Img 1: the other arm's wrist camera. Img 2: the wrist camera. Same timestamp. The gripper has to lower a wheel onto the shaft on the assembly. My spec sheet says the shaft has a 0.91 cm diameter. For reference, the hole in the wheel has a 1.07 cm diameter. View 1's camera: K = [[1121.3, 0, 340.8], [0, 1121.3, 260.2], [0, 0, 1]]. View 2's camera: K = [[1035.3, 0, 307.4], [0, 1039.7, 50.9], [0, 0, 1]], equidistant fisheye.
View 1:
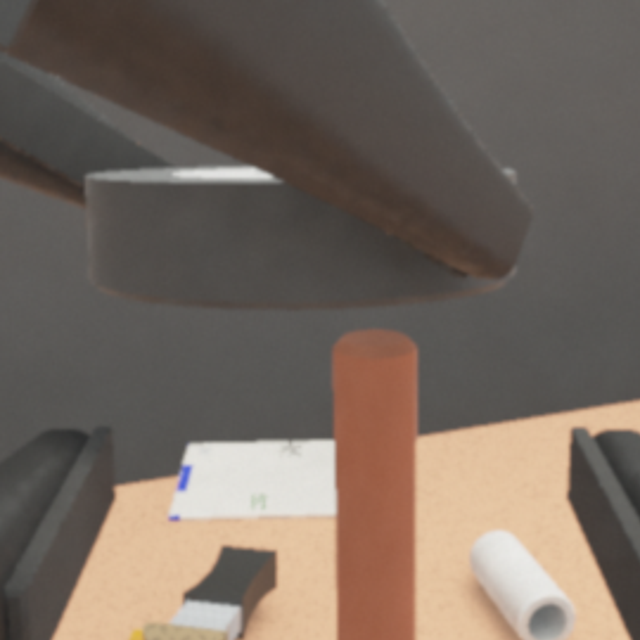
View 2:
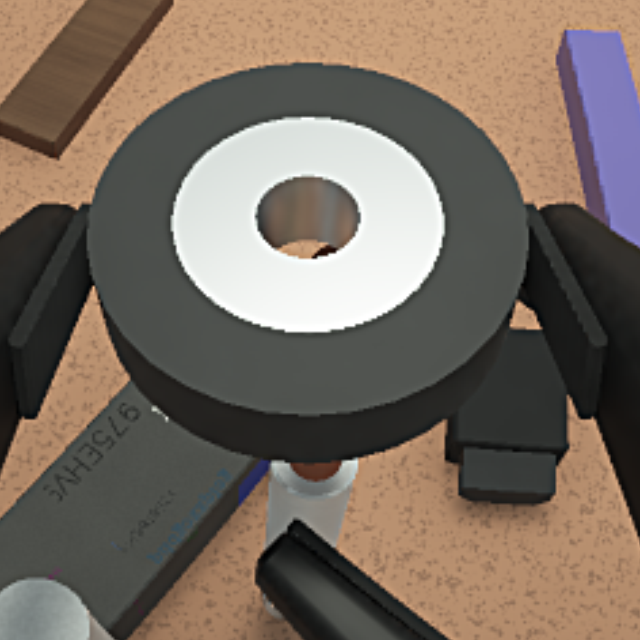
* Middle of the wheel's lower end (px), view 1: (303, 277)
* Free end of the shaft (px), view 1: (374, 337)
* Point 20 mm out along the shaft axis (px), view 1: (374, 154)
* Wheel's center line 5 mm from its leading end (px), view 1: (302, 231)
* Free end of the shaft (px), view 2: (346, 268)
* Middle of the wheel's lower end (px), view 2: (307, 279)
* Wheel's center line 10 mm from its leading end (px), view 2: (307, 224)
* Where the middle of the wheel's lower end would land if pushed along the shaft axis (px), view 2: (304, 310)
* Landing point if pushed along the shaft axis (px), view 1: (304, 338)
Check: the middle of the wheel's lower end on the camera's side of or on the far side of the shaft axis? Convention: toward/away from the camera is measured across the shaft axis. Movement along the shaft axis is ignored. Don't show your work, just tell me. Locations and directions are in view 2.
Camera's side
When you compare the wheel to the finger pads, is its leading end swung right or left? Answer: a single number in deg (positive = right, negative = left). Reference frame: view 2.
0
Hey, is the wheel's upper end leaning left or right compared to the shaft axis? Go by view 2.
Left
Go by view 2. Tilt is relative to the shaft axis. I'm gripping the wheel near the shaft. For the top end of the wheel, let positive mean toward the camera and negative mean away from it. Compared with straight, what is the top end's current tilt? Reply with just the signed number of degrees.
-2
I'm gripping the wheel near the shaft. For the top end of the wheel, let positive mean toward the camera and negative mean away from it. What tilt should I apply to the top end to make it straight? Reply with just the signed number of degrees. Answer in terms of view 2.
2
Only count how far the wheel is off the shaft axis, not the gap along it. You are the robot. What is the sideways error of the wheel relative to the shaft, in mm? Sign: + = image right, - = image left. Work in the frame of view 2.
-4.2 mm
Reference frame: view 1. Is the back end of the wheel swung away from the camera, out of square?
Yes
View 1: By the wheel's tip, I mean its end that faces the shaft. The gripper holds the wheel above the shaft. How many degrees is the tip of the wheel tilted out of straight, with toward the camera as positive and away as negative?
+4°
